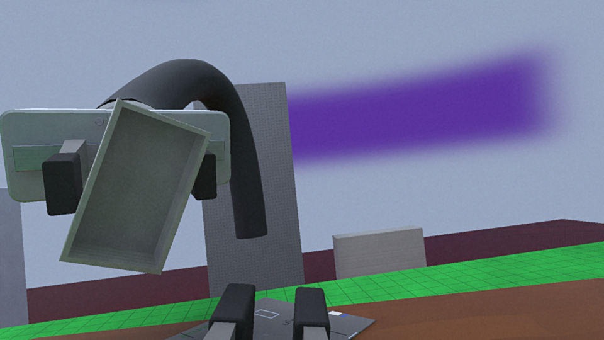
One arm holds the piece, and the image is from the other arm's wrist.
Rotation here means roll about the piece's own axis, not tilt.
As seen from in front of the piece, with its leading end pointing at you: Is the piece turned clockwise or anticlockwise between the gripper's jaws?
Clockwise
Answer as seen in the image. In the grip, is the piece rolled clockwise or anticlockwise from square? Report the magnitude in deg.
21° clockwise
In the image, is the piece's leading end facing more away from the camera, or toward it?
Toward
